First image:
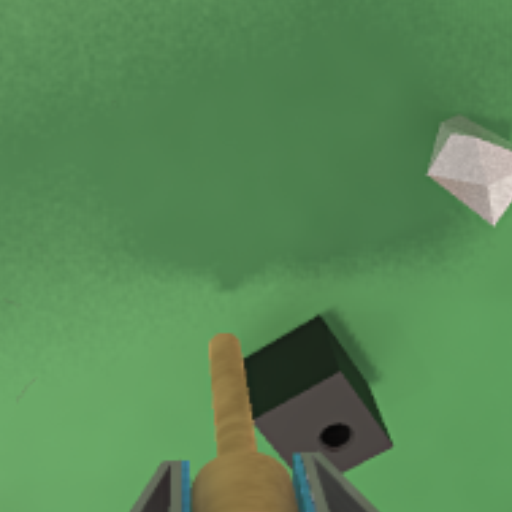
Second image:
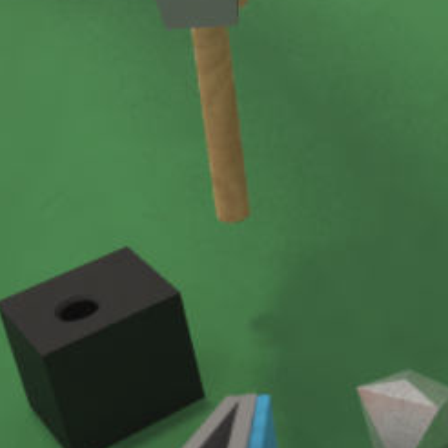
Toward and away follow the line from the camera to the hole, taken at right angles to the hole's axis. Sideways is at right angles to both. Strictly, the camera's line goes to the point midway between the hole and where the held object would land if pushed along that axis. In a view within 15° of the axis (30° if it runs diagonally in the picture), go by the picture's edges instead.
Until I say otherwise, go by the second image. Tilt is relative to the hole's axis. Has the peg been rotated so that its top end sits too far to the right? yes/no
yes
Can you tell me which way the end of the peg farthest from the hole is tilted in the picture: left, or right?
Right
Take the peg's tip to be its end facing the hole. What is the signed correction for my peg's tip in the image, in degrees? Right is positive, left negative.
4°
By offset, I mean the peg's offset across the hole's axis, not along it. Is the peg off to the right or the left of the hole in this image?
The right
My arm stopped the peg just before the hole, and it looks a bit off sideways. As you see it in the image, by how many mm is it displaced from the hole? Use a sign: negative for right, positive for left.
-38 mm
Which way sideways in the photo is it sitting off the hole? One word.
right
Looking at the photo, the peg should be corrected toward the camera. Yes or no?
Yes
